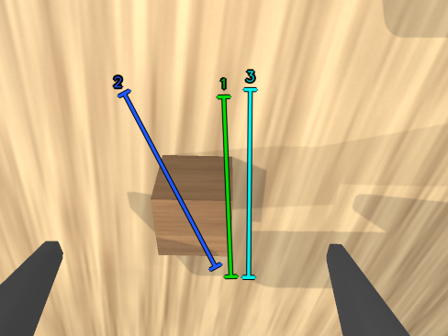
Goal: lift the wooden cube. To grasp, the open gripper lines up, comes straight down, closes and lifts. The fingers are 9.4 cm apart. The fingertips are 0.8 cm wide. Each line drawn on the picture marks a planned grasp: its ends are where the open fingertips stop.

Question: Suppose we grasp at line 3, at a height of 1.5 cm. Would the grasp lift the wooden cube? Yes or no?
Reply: No
